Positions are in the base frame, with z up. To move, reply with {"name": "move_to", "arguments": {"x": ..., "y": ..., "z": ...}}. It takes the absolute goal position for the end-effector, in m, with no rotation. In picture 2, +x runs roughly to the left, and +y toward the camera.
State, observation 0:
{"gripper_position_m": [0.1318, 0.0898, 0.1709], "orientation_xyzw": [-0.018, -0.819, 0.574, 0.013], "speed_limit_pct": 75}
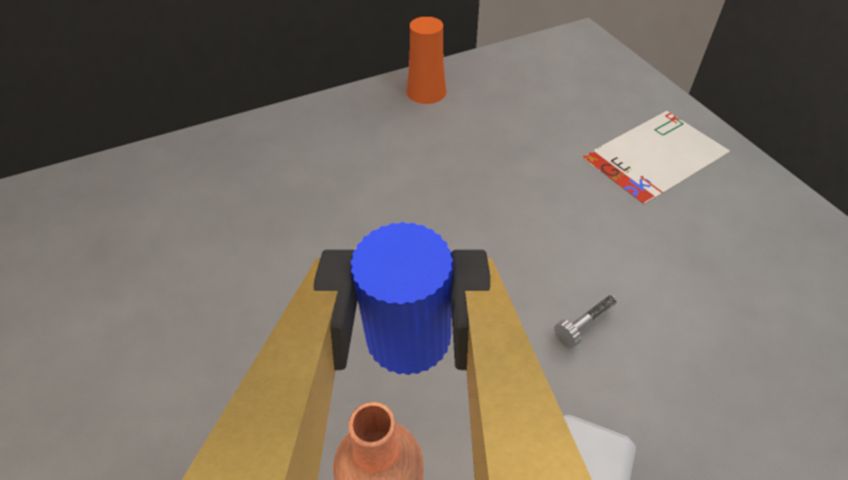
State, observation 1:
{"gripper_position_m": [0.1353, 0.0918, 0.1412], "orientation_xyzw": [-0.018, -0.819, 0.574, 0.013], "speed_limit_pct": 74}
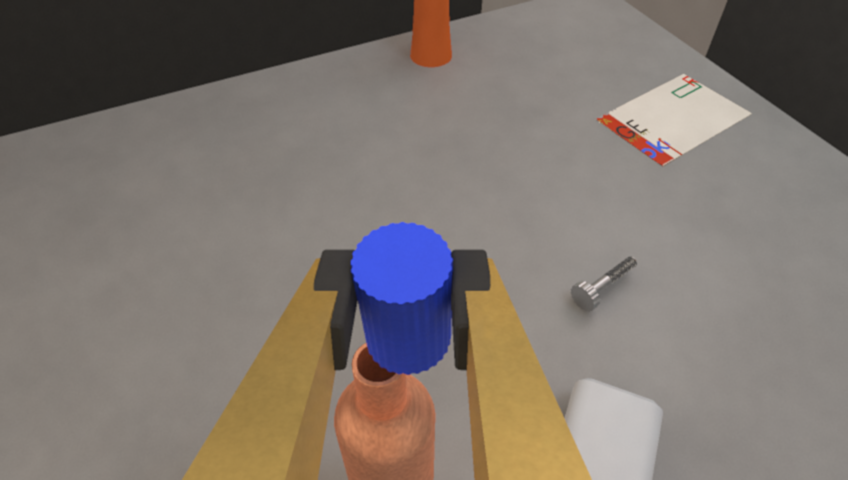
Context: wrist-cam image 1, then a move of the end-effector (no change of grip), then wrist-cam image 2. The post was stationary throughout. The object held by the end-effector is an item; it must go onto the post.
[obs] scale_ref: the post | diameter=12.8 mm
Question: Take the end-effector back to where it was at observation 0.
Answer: {"name": "move_to", "arguments": {"x": 0.1318, "y": 0.0898, "z": 0.1709}}

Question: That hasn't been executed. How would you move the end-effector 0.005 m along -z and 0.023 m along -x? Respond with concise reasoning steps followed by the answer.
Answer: Now at [0.1353, 0.0918, 0.1412]
Move by [-0.0230, 0.0000, -0.0050]
x: 0.1353 - 0.0230 = 0.1123
y: 0.0918 + 0.0000 = 0.0918
z: 0.1412 - 0.0050 = 0.1362
Final answer: {"name": "move_to", "arguments": {"x": 0.1123, "y": 0.0918, "z": 0.1362}}

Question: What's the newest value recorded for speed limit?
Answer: 74%

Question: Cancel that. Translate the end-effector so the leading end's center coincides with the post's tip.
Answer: {"name": "move_to", "arguments": {"x": 0.1428, "y": 0.0918, "z": 0.1298}}
